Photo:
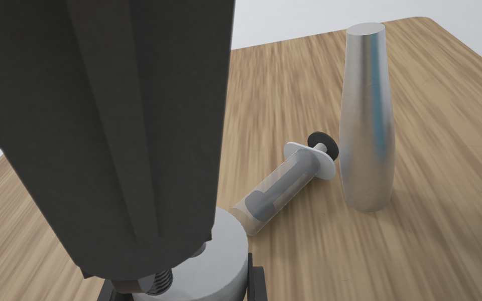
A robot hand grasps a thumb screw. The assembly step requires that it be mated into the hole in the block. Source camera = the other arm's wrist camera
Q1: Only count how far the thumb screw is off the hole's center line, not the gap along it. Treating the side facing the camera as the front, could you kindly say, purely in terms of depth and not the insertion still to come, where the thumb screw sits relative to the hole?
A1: In front of it
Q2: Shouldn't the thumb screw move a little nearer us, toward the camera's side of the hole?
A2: No
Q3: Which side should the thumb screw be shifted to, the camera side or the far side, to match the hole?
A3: The far side, 11.2 mm.
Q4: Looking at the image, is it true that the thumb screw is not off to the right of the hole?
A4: Yes
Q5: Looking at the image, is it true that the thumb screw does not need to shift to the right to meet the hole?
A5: No
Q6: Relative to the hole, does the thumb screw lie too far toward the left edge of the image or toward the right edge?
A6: It lies too far toward the left edge.
